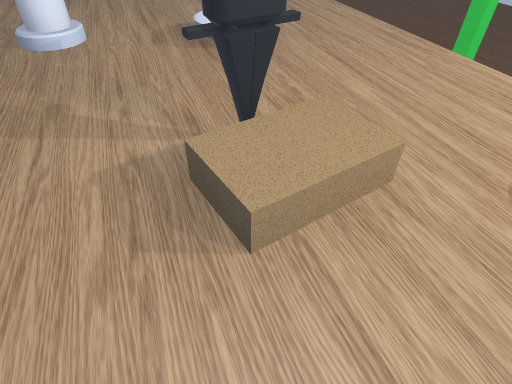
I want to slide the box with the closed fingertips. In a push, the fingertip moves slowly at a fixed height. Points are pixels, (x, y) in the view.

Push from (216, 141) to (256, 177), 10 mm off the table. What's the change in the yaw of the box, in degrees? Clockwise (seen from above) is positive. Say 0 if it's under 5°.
-19
